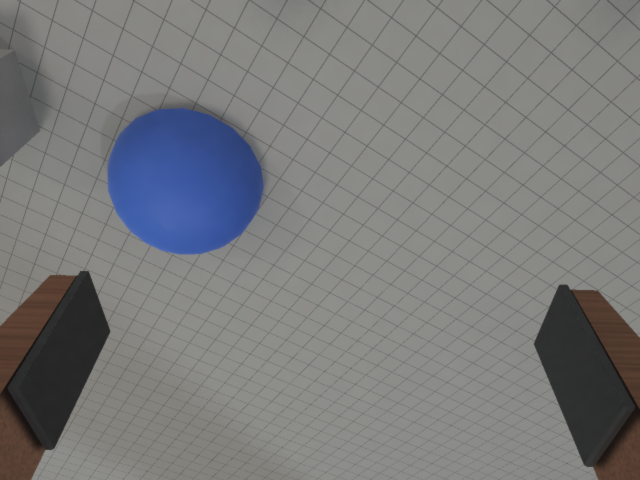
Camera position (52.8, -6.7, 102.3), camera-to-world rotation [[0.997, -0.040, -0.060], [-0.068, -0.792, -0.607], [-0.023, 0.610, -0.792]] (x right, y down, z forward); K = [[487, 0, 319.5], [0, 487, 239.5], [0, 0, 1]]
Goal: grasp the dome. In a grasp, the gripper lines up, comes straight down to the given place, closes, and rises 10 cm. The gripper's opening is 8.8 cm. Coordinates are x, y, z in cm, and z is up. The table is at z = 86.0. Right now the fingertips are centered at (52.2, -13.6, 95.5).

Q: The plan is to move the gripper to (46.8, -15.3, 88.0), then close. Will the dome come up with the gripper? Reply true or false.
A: false
